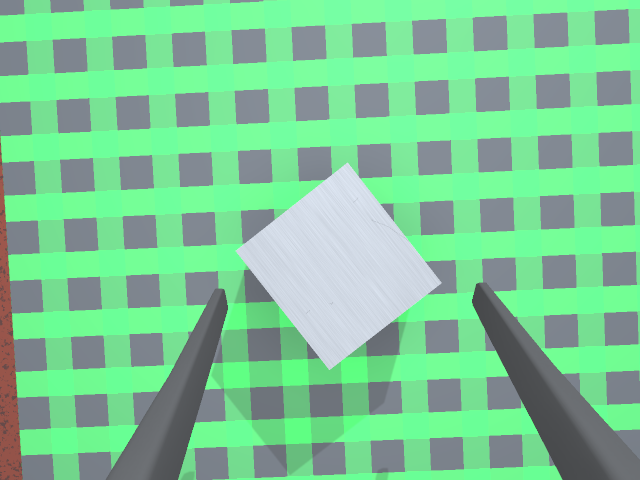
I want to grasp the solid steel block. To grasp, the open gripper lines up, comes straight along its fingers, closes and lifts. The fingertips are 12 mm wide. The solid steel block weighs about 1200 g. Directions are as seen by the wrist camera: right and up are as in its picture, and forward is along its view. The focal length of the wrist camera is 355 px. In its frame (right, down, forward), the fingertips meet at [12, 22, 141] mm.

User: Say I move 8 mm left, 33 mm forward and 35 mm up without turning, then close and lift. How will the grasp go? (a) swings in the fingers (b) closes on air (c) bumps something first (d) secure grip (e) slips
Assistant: e

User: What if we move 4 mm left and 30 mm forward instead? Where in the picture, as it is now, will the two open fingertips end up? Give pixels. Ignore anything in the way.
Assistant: [234, 287] and [437, 283]

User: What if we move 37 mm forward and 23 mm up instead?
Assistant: [246, 240] and [441, 235]

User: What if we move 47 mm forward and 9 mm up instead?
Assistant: [249, 267] and [435, 262]

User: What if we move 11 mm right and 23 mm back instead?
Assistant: [241, 309] and [537, 302]

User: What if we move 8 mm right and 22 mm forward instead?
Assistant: [255, 290] and [470, 285]

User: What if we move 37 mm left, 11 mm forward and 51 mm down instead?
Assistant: [146, 413] and [376, 409]
